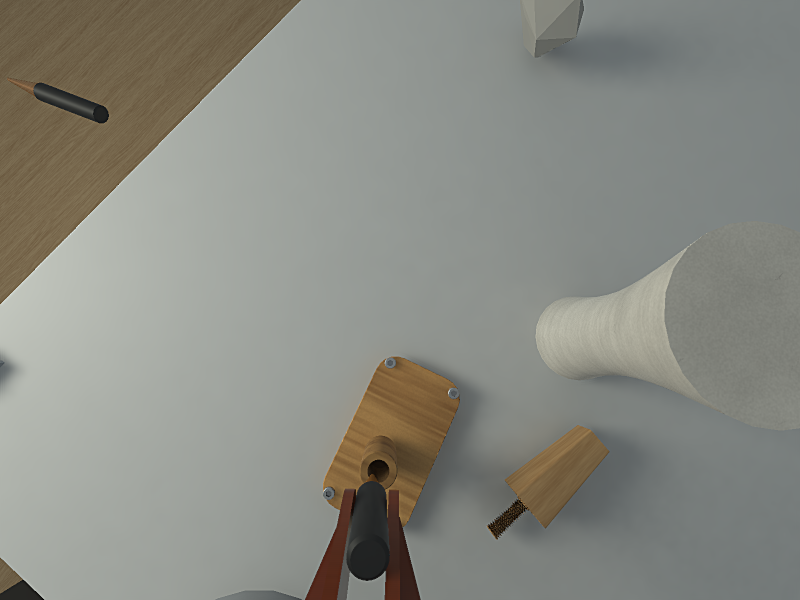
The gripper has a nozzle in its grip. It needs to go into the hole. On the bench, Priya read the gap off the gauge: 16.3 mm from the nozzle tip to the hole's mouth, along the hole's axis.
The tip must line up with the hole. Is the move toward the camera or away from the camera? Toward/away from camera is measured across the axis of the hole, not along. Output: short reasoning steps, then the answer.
Tip at (372, 476), hole at (378, 471)
Gap along the axis ≈ 16.3 mm
Pushed straight in, it lands at (374, 464)
Its miss has a component of 6.3 px toward the camera
Scale that way ≈ 2.41 px/mm
Offset = 6.3 / 2.41 = 2.6 mm
Answer: away
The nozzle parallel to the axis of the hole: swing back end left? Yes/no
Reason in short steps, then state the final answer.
Tip at (372, 476)
50 mm back along its center line: (369, 536)
If it were straight, that would be at (363, 537)
The difference has a component of 5.6 px right
At about 3.79 px/mm, that's 5.6 / 3.79 = 1.5 mm
Its back end leans asin(1.5 / 50) = 2° that way, so its tip points left
Answer: yes
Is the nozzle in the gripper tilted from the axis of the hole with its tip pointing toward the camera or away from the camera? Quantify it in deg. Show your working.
Tip at (372, 476)
50 mm back along its center line: (369, 536)
If it were straight, that would be at (363, 537)
The difference has a component of 2.3 px toward the camera
At about 4.1 px/mm, that's 2.3 / 4.1 = 0.6 mm
Its back end leans asin(0.6 / 50) = 1° that way, so its tip points away from the camera
Answer: away, 1 deg
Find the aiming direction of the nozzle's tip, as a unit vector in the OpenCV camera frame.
[-0.06, 0.15, 0.99]
